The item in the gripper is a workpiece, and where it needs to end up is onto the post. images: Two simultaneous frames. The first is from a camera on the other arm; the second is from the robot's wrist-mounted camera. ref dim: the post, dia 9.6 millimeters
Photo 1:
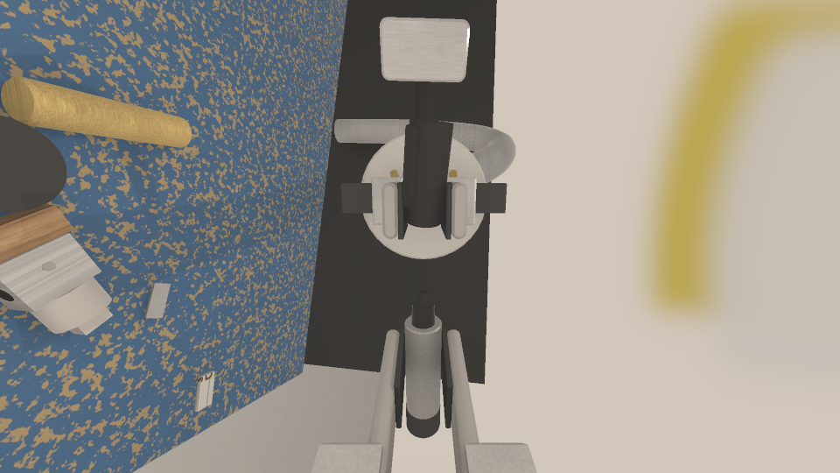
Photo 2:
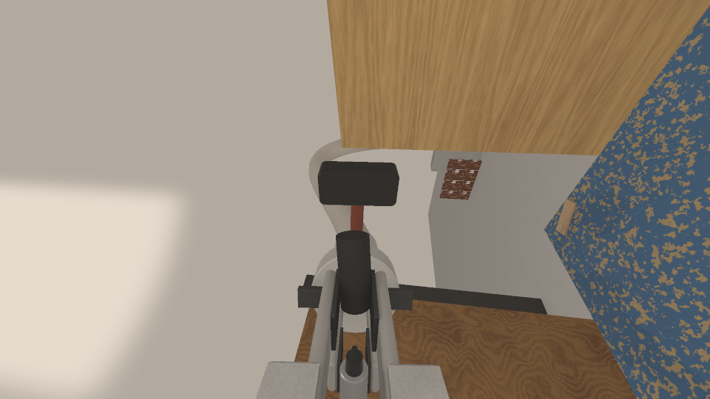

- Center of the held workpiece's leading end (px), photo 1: (423, 220)
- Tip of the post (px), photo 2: (354, 348)
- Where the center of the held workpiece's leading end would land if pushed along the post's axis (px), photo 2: (354, 351)
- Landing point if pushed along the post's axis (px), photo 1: (423, 289)
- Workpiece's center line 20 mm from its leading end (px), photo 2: (353, 264)
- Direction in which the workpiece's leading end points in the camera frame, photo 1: [-0.08, 0.90, 0.43]
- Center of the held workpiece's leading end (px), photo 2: (356, 305)
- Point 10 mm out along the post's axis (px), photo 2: (355, 332)
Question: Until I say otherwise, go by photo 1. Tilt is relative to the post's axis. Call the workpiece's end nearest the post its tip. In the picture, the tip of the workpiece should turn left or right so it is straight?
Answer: right
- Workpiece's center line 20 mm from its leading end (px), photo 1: (427, 165)
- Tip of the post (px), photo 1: (423, 291)
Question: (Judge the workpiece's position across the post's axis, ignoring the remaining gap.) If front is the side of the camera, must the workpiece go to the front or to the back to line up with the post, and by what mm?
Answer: To the front, 2.1 mm.
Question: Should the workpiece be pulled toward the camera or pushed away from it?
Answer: pulled
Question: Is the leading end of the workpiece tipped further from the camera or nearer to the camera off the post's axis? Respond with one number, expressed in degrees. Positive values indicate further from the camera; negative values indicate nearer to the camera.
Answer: 8
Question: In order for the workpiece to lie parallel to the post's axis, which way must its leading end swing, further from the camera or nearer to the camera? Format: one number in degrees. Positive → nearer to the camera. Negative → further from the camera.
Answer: 8
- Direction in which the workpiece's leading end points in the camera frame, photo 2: [0.06, 0.99, 0.16]
